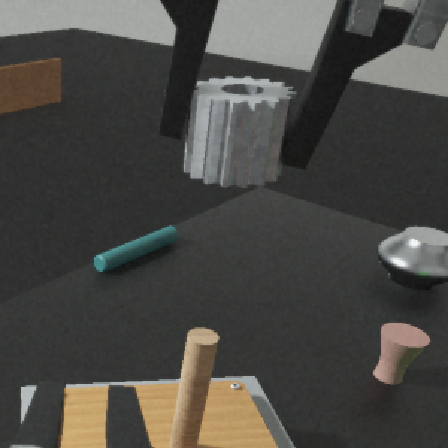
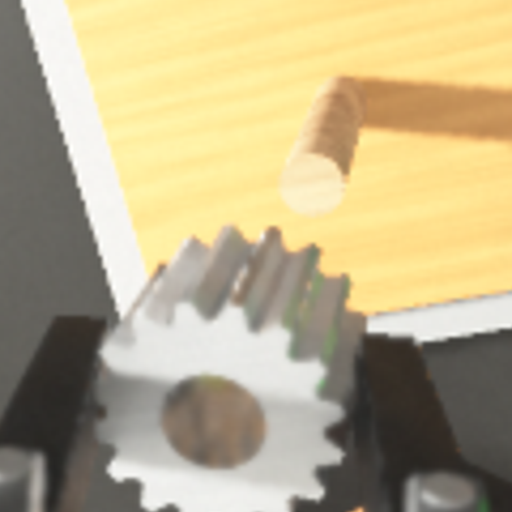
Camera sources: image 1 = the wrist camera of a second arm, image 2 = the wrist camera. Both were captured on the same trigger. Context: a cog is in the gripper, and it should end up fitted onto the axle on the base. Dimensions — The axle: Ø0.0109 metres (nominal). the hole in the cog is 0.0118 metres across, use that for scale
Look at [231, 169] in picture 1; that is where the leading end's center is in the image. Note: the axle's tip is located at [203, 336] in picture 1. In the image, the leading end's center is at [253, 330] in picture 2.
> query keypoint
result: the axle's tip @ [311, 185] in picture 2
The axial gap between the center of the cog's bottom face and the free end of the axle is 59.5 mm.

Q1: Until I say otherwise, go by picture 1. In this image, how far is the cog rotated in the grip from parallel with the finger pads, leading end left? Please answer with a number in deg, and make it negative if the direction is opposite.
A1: -10
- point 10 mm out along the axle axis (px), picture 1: [207, 312]
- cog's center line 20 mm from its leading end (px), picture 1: [241, 99]
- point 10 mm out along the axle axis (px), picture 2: [304, 205]
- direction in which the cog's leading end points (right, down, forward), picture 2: [0.22, -0.38, 0.90]
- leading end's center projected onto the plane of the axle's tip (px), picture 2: [307, 182]
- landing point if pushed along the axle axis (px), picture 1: [201, 334]

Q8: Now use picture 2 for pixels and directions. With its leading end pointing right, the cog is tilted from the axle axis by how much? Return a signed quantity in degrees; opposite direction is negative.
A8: +2

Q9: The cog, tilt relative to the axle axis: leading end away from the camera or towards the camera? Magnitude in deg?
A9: towards, 2°
